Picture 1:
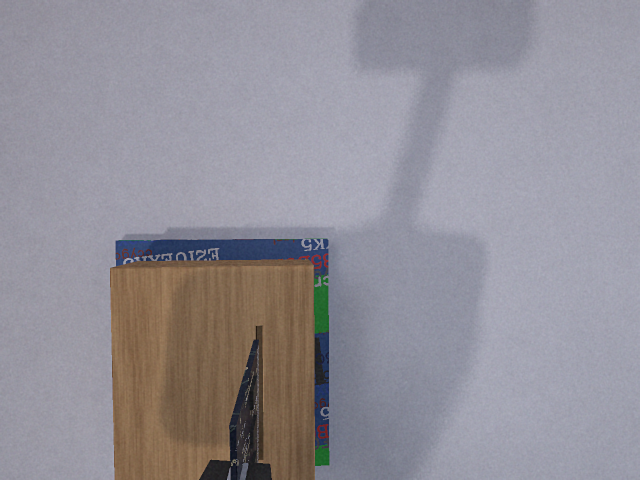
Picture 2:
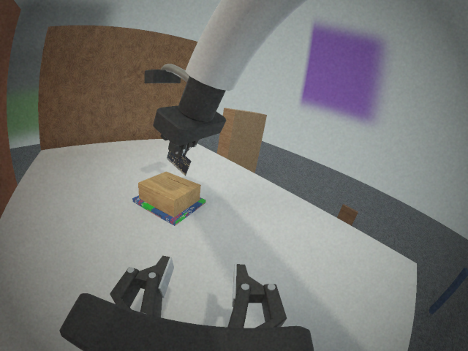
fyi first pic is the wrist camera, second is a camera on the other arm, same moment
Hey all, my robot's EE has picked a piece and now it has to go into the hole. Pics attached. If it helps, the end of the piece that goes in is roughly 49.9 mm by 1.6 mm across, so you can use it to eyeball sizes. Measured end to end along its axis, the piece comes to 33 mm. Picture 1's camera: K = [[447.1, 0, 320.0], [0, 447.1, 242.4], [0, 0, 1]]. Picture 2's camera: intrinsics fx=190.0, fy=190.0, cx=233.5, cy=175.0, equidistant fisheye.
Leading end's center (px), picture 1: (256, 405)
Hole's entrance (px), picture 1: (259, 393)
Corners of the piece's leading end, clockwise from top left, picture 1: (253, 340), (259, 340), (258, 462), (253, 461)
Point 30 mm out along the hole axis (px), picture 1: (255, 430)
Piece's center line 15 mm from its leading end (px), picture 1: (247, 444)
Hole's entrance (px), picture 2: (177, 181)
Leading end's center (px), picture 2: (175, 166)
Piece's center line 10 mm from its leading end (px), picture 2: (177, 162)
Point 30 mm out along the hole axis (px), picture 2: (178, 166)
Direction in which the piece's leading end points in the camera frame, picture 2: [-0.43, 0.71, 0.56]
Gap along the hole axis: 26.4 mm
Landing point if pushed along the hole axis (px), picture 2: (175, 180)
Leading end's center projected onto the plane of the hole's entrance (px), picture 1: (260, 377)
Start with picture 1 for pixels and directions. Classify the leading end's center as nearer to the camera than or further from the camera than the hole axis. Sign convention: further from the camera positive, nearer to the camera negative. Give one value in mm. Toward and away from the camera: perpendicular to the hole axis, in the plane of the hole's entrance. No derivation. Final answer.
-6.2
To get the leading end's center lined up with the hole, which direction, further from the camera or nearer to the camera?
Further
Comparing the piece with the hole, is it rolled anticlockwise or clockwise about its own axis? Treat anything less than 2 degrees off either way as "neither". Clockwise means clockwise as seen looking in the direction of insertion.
Clockwise
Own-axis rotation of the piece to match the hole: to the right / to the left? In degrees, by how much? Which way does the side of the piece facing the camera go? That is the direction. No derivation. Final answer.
3 degrees left
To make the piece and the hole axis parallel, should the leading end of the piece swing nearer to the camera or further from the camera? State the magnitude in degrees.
22 degrees further
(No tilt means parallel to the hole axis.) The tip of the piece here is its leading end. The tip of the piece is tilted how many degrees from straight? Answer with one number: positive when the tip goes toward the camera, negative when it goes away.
+22°
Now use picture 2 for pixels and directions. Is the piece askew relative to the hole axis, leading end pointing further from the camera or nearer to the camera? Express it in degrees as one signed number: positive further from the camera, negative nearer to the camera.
+19
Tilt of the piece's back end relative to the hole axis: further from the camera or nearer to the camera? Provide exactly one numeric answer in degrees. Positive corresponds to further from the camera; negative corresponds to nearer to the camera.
-19
